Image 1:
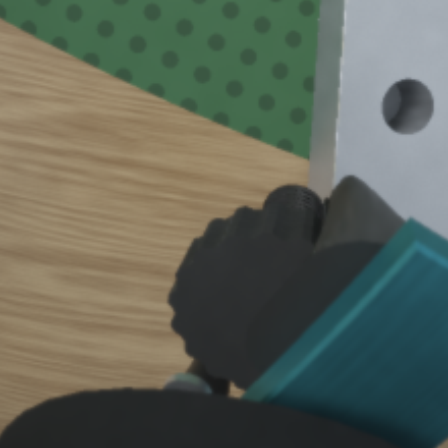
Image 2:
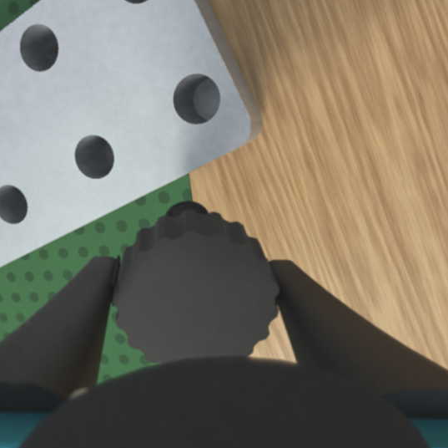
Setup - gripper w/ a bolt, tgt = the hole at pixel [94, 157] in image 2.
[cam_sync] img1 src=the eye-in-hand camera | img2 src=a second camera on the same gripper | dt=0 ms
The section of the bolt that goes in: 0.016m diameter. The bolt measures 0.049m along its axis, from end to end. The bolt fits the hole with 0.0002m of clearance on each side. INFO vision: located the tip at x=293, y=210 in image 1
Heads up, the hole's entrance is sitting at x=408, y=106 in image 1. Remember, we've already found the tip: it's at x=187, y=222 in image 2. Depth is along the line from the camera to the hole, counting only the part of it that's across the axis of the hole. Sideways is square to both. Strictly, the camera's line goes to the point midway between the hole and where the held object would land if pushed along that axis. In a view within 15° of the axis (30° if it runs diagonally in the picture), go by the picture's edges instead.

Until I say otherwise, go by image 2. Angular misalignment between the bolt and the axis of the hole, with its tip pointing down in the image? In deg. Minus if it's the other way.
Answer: -16
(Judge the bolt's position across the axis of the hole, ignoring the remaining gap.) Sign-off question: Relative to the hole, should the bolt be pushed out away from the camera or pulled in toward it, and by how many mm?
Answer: Out away from the camera, 28 mm
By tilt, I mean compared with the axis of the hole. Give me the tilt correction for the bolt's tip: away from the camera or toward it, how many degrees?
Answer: Toward the camera, 13°
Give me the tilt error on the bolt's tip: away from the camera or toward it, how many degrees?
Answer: Away from the camera, 13°
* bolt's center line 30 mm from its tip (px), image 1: x=281, y=270
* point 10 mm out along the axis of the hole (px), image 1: x=422, y=109
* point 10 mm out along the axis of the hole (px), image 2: x=81, y=160
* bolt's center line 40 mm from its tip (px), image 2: x=194, y=286
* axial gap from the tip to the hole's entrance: 14 mm
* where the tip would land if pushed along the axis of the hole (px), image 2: x=198, y=212
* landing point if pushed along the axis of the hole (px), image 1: x=282, y=198
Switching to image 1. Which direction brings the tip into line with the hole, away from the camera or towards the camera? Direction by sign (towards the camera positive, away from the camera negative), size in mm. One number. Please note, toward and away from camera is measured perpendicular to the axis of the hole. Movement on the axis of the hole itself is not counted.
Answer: -20
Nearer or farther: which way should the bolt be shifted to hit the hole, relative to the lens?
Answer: Farther
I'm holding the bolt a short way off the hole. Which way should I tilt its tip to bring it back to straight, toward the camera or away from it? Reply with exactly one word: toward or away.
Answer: toward
